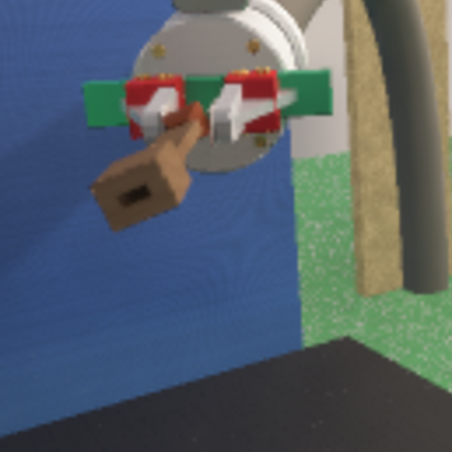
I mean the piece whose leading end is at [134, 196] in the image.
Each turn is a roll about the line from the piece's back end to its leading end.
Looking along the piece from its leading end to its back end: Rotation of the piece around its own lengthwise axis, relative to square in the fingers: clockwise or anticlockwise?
anticlockwise
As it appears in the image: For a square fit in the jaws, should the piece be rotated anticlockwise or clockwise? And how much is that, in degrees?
clockwise, 20.0°
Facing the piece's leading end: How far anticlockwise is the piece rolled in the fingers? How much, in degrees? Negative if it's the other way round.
20.0
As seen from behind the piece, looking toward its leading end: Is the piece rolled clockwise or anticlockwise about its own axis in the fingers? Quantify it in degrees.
clockwise, 20.0°
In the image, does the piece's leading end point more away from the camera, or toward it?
toward
